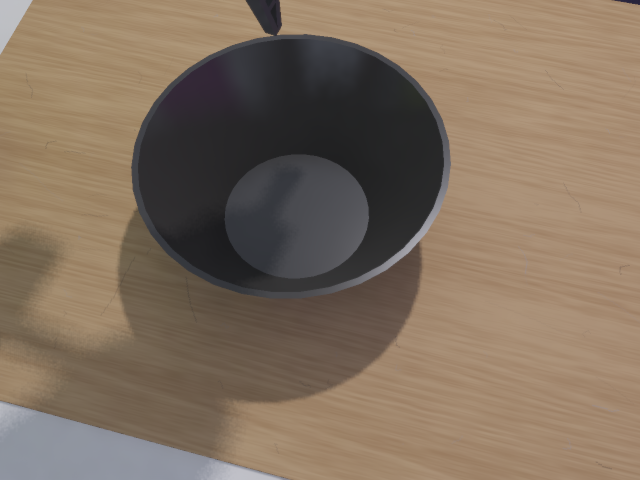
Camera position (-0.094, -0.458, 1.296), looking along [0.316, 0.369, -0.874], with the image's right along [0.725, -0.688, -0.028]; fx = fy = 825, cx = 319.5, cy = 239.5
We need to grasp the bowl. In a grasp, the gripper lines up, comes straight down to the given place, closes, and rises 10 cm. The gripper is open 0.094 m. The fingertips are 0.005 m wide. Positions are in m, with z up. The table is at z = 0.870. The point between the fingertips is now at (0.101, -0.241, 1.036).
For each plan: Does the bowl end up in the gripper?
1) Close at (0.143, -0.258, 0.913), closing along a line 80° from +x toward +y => No.
